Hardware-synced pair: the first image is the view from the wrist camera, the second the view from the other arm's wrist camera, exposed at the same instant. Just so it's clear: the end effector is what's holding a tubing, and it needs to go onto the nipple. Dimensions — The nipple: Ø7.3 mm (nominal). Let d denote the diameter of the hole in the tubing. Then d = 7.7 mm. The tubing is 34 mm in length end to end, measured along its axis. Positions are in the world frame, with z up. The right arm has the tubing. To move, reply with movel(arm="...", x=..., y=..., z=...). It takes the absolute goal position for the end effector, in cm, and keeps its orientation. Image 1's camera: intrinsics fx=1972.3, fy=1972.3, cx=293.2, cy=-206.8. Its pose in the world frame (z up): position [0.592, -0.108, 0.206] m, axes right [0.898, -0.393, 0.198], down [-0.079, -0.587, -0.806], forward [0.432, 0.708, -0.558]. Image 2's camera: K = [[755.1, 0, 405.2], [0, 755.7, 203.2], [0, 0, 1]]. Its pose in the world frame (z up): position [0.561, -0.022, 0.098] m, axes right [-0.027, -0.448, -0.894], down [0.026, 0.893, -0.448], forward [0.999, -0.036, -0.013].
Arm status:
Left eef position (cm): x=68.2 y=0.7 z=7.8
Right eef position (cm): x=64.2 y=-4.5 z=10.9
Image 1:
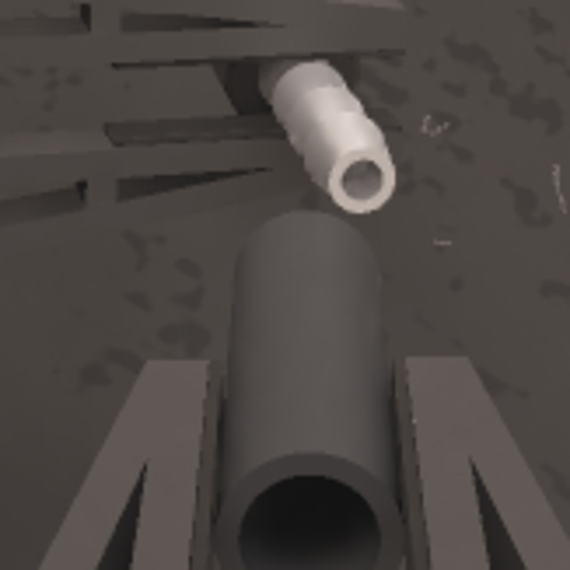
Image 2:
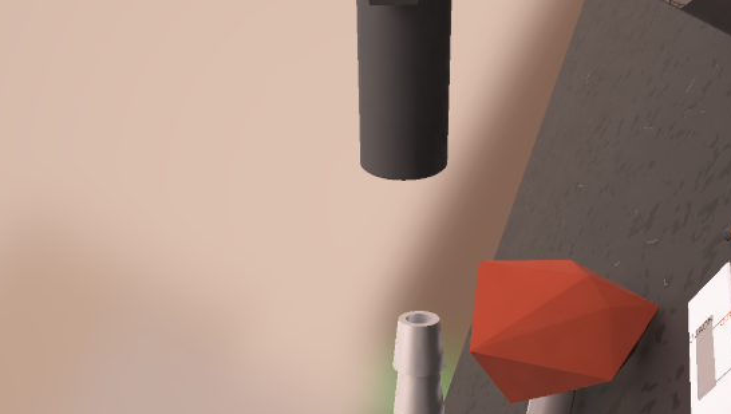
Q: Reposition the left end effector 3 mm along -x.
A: movel(arm="left", x=67.9, y=0.7, z=7.8)
